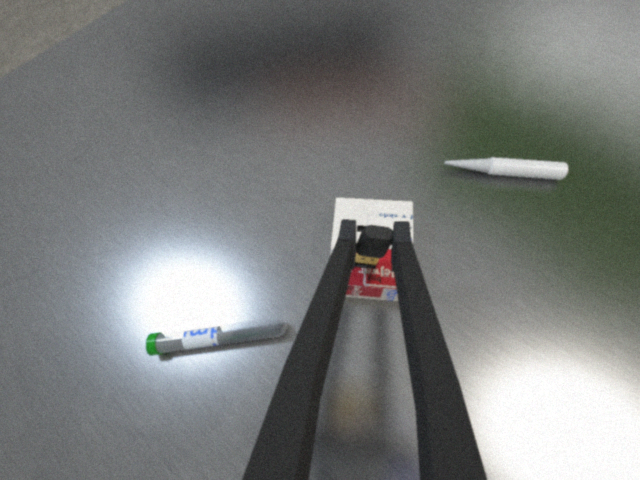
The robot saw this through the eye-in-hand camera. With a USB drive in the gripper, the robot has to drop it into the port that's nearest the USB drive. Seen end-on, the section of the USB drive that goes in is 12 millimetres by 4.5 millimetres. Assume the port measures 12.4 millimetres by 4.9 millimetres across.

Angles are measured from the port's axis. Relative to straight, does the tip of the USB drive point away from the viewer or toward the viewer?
toward
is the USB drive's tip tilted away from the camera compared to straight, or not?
no
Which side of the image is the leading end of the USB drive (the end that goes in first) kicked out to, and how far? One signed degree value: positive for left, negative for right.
8.0°
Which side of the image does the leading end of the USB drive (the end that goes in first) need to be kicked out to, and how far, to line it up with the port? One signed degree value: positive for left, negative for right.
-8.0°
